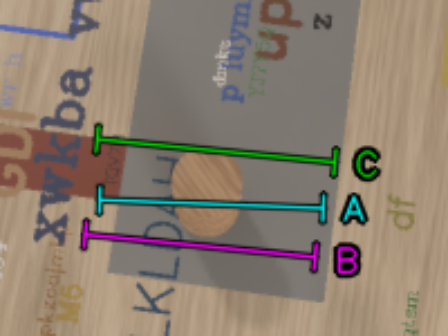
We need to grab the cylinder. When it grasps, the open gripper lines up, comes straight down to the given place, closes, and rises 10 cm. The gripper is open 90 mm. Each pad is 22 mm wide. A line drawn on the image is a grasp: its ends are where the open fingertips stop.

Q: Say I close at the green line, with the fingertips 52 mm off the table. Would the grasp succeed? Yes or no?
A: Yes
